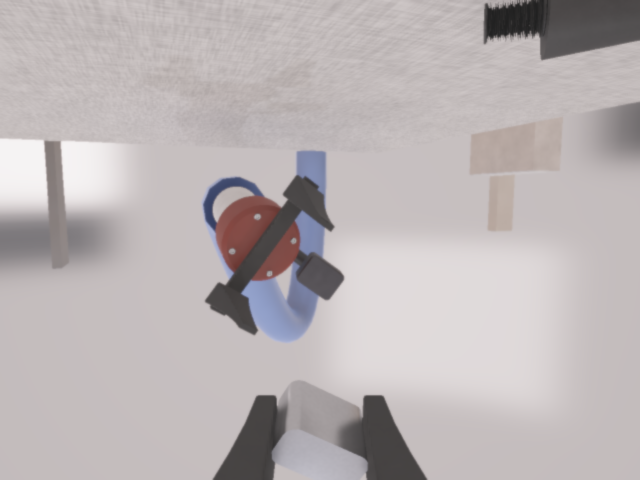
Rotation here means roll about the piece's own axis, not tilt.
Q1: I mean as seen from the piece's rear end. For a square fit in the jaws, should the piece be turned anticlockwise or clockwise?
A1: Anticlockwise
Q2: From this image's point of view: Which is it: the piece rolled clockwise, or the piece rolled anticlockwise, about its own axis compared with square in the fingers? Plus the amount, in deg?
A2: 30° clockwise
